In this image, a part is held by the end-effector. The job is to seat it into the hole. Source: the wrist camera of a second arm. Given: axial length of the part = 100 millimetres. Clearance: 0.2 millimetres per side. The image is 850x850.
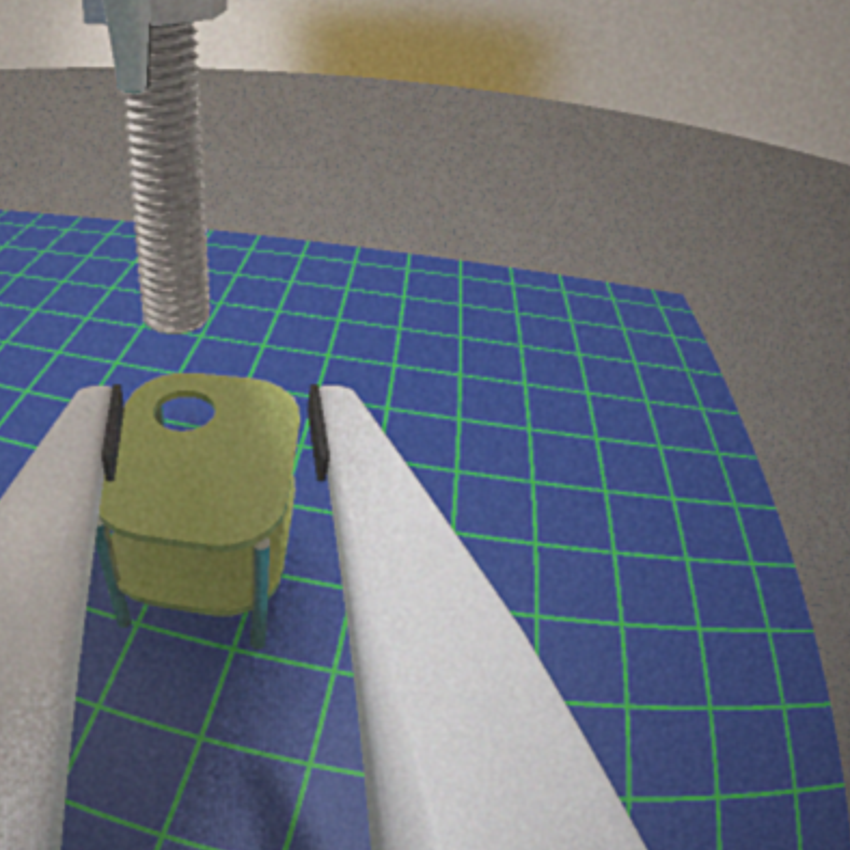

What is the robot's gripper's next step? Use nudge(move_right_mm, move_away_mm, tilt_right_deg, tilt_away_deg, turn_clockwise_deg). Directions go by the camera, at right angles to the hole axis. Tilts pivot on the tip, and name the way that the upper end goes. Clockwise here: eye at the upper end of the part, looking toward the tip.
nudge(0.0, -0.1, 0, 0, 0)
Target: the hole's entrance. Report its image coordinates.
[184, 409]
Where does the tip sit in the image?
[176, 316]
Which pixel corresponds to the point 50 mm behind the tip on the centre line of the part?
[165, 155]
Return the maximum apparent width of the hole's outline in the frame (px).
62 px
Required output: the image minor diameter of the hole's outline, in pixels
41 px
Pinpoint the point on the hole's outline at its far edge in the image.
[182, 390]
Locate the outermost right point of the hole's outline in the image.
[215, 407]
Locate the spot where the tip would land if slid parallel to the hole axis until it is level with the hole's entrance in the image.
[184, 409]
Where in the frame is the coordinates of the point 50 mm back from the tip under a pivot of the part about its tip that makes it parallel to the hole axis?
[165, 155]
